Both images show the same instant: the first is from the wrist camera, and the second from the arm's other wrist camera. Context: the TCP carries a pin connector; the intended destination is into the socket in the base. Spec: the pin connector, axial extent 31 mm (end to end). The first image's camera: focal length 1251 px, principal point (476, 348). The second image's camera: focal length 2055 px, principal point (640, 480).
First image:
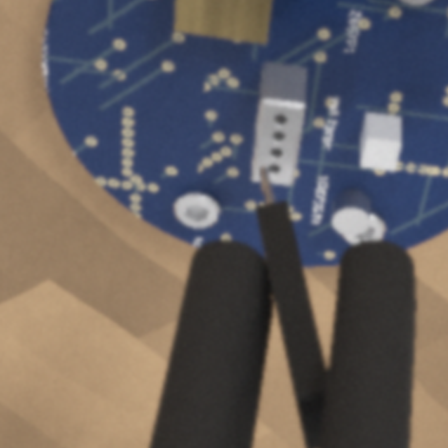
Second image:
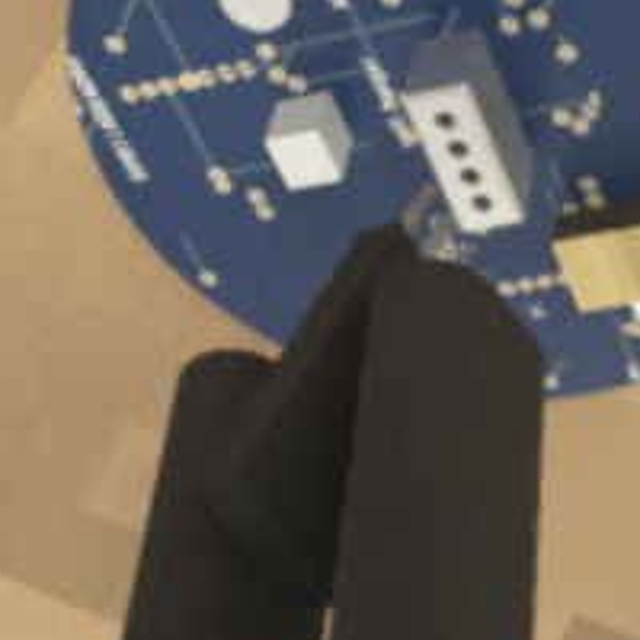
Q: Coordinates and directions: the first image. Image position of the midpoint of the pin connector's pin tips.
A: (267, 192)
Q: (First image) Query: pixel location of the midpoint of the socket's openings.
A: (277, 145)
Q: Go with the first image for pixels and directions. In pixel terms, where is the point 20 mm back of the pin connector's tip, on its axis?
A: (299, 334)
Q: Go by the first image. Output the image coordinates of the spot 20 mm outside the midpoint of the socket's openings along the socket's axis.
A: (270, 268)
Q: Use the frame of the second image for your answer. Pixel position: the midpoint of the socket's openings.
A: (463, 163)
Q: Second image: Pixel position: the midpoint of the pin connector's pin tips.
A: (458, 232)
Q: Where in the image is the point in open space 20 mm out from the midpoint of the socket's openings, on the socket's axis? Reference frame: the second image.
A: (421, 354)
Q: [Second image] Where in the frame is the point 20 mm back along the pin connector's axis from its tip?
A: (343, 425)
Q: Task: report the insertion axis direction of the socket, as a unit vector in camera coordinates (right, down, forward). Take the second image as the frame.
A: [0.08, -0.73, 0.68]
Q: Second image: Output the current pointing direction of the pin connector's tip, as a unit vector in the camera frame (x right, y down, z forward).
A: [0.30, -0.69, 0.66]
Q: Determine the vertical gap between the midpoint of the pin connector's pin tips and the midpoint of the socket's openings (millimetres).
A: 8
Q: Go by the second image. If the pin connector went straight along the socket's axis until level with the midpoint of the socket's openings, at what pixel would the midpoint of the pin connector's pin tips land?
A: (473, 160)
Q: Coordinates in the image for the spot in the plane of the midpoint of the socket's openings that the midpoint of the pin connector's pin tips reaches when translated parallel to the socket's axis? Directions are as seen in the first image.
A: (270, 145)
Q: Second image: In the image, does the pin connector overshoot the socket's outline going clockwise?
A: No.
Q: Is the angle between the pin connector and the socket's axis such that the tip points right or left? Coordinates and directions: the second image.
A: Right
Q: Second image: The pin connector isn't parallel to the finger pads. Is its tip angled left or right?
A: Right
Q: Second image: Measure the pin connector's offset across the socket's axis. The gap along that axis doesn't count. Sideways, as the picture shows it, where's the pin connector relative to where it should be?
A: Too far right
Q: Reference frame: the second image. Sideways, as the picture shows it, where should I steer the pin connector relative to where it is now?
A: Further left
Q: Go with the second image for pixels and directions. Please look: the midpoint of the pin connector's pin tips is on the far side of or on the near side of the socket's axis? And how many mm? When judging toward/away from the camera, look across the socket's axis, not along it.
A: 1 mm to the near side
